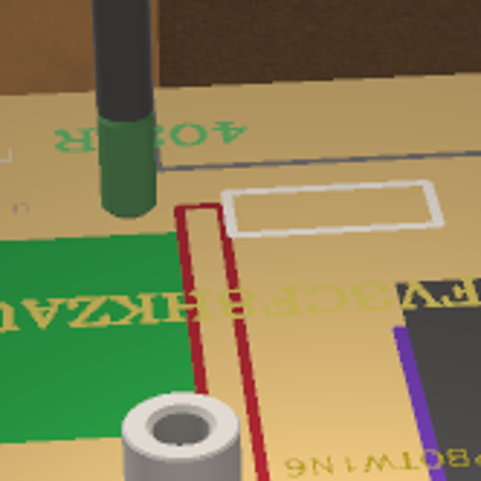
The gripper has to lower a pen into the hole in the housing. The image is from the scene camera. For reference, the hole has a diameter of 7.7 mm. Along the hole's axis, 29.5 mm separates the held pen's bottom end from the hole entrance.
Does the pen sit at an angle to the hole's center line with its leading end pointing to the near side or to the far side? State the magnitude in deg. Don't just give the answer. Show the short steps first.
If it were straight, the pen would be seen about 60° from end-on
It's seen about 60° from end-on
Its tail end leans 60 - 60 = 0°
=> 0 deg

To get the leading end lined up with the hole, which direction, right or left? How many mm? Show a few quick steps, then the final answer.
Leading end at [129, 208], hole at [181, 424]
Gap along the axis ≈ 29.5 mm
Pushed straight in, it lands at [137, 399]
Its miss has a component of 42.8 px left
Scale that way ≈ 7.54 px/mm
Offset = 42.8 / 7.54 = 5.7 mm
=> 5.7 mm right

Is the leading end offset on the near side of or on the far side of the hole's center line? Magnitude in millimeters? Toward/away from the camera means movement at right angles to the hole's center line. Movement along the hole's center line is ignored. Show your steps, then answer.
Leading end at [129, 208], hole at [181, 424]
Gap along the axis ≈ 29.5 mm
Pushed straight in, it lands at [137, 399]
Its miss has a component of 26.5 px to the far side
Scale that way ≈ 4.31 px/mm
Offset = 26.5 / 4.31 = 6.1 mm
=> 6.1 mm to the far side

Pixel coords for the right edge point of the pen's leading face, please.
[149, 208]

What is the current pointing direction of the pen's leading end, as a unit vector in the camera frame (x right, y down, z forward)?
[0.00, 0.85, 0.53]

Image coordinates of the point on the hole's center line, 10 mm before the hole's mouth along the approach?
[179, 361]

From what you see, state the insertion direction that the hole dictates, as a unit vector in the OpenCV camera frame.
[0.00, 0.85, 0.53]

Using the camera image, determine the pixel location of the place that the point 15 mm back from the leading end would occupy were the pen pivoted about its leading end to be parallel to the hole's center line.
[124, 103]

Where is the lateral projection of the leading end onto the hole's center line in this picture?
[175, 231]
